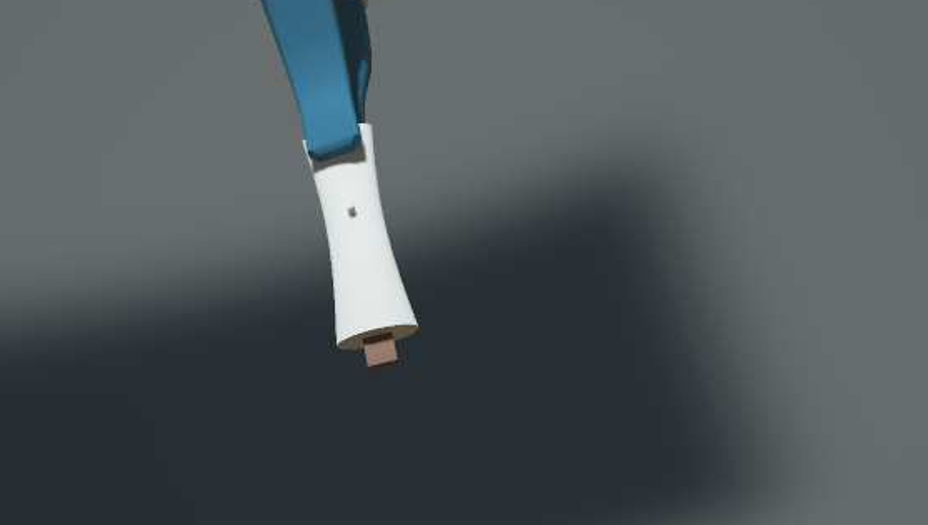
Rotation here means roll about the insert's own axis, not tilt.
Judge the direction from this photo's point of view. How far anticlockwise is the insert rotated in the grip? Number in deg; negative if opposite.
-7.8

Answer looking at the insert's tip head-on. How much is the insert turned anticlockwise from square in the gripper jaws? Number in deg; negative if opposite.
-7.8

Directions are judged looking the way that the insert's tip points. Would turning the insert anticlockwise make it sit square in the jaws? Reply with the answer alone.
no
